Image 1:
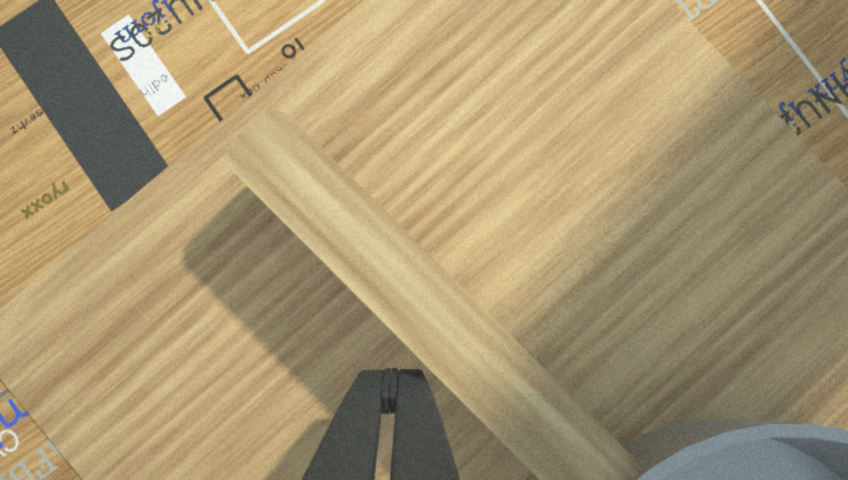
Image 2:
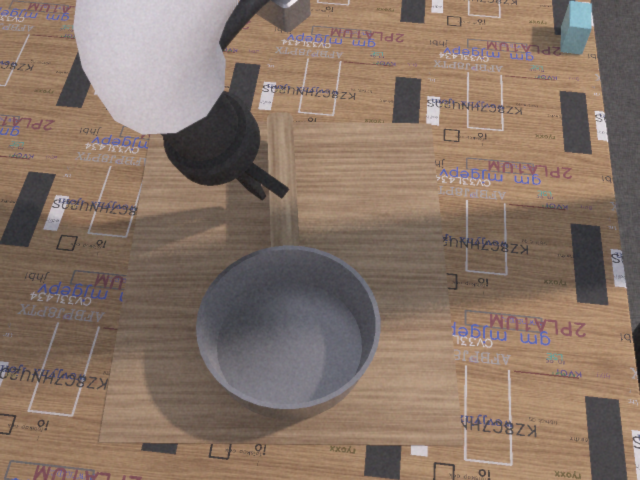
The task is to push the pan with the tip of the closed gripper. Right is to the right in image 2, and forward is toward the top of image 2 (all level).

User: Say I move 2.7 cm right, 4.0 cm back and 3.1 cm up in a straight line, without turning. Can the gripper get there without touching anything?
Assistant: No.
